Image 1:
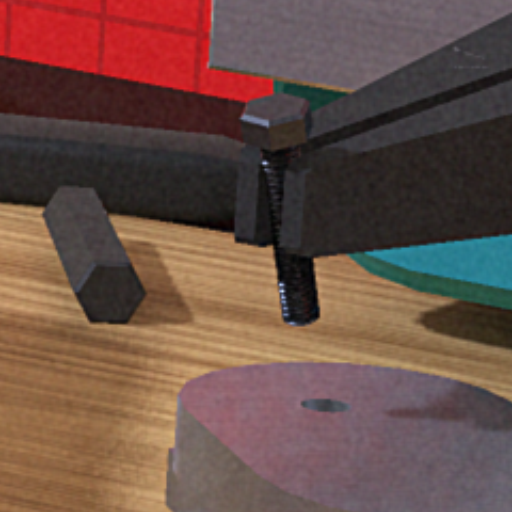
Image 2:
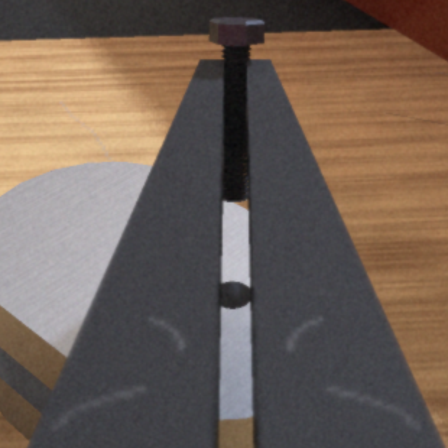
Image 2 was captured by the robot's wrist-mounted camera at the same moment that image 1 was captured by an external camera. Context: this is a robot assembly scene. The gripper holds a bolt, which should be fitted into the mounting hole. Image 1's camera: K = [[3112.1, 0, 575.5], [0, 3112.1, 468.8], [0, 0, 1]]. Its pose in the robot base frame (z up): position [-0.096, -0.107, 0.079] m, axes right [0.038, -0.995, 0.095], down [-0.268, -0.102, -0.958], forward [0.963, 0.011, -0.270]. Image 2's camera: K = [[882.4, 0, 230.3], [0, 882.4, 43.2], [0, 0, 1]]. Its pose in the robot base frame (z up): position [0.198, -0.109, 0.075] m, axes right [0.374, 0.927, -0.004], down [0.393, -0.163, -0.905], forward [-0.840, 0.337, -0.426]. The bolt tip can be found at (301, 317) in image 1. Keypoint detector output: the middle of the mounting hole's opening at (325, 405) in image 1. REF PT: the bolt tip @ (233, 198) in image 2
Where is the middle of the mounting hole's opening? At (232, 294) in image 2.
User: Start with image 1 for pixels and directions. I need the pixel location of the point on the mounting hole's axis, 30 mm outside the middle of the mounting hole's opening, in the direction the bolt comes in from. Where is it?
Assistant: (355, 18)
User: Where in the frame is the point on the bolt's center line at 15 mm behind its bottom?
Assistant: (278, 138)
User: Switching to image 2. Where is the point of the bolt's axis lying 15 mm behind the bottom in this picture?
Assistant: (236, 45)
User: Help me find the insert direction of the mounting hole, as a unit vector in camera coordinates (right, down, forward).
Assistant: [0.00, 0.90, 0.43]
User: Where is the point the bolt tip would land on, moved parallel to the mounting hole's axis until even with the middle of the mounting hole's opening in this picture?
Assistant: (233, 262)
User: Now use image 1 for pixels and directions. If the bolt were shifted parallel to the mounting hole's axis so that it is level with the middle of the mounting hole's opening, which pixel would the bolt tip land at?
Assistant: (294, 417)
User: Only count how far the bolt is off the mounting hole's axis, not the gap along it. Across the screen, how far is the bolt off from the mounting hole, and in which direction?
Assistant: 2 mm to the left
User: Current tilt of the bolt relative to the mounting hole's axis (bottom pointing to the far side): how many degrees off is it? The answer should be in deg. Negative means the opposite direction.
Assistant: +16
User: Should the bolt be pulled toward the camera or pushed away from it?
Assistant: pushed
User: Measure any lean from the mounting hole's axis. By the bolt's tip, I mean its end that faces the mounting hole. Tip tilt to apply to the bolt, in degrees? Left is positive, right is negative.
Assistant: +10°
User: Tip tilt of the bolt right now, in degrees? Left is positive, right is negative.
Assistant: -10°
